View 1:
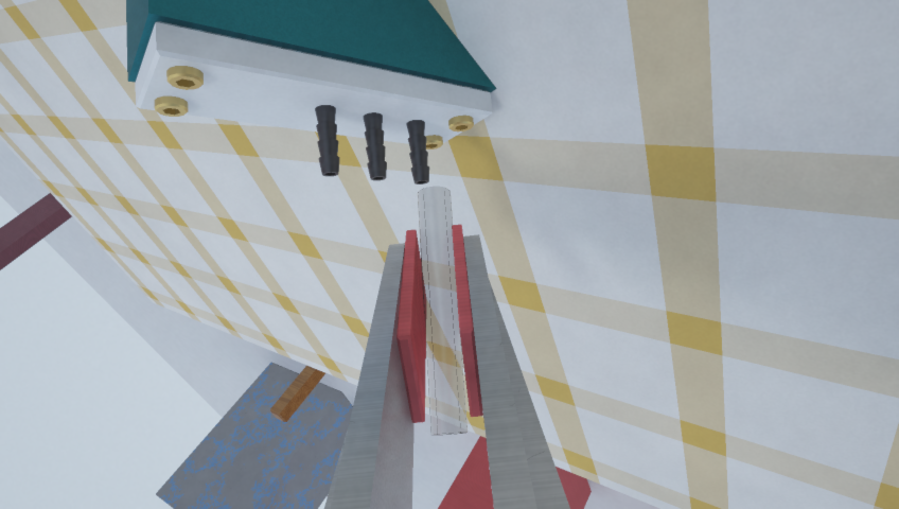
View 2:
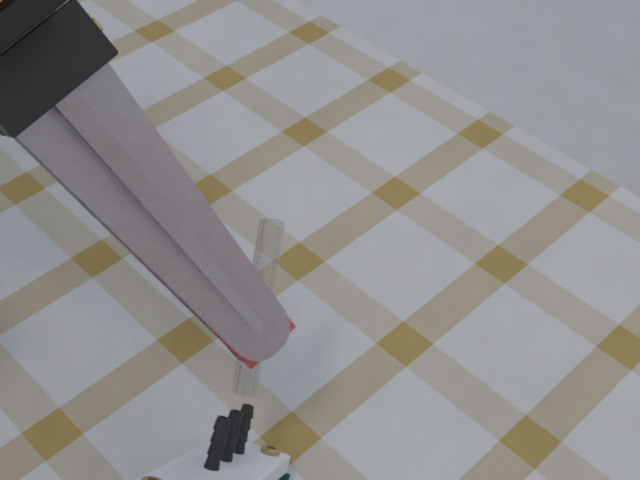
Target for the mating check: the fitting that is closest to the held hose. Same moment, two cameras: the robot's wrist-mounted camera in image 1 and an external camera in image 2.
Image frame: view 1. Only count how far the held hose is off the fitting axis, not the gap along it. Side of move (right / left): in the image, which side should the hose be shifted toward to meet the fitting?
Left
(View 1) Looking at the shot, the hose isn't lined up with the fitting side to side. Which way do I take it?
Left
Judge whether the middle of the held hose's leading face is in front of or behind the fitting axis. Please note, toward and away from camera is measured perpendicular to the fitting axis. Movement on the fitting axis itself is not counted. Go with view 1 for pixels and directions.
in front
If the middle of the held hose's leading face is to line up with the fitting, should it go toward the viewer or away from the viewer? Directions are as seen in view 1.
away
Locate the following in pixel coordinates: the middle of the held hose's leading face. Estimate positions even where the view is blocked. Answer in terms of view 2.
(244, 393)
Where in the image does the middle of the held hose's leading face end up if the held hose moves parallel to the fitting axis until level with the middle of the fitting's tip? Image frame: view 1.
(432, 179)
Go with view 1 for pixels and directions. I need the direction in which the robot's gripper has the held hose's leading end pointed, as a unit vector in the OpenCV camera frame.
[-0.07, -0.97, 0.25]
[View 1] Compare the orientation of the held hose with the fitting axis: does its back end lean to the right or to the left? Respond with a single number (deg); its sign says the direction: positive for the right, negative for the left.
-2
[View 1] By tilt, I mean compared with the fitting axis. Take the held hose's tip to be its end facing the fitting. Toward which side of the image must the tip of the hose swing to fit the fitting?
Left
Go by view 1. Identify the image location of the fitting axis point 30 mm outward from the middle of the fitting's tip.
(434, 310)
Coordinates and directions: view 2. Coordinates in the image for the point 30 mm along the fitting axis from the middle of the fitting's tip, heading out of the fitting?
(271, 308)
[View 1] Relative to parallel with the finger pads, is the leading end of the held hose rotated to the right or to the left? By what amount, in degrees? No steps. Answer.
2° right
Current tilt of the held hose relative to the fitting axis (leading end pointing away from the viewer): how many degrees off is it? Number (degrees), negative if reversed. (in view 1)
5
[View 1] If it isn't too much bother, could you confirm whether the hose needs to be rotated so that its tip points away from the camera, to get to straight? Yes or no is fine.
No
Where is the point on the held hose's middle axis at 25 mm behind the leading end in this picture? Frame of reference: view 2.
(257, 312)
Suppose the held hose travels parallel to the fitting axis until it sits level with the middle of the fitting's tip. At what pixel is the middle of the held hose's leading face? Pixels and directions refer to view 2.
(241, 402)
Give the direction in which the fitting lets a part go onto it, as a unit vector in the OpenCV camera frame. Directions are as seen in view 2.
[-0.24, 0.97, 0.02]
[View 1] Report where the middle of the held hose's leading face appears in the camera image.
(433, 191)
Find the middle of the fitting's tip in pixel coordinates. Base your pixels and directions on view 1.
(421, 182)
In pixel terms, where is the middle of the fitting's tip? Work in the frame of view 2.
(248, 405)
